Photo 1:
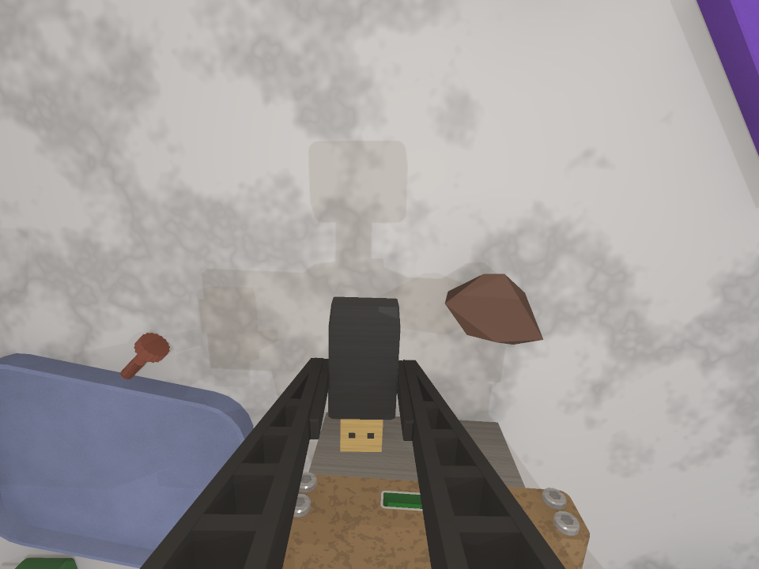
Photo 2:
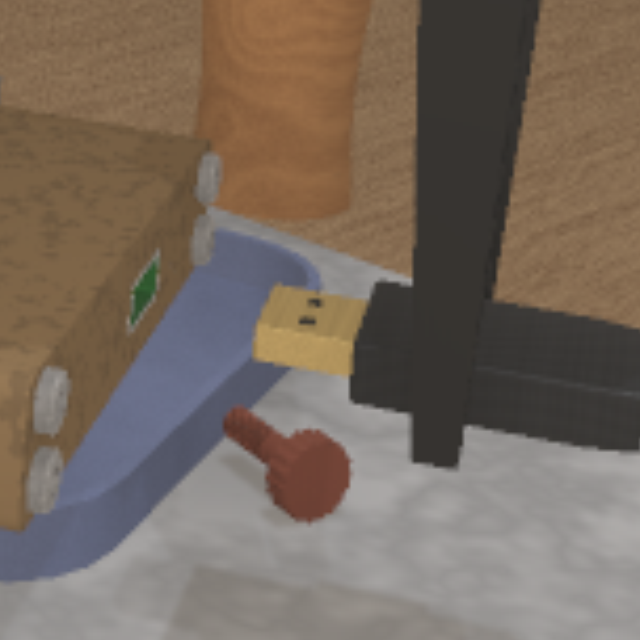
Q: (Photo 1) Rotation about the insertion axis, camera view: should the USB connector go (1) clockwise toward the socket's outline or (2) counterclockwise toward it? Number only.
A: 1

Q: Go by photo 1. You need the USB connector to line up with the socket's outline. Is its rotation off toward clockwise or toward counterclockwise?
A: It's off toward counterclockwise.

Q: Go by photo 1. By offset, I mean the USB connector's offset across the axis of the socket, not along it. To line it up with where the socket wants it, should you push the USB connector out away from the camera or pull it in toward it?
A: Pull in

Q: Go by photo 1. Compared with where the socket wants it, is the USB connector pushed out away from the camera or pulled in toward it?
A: Pushed out

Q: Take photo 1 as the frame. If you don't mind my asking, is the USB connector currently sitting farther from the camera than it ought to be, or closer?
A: farther

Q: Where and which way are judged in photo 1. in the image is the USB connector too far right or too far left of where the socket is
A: too far left
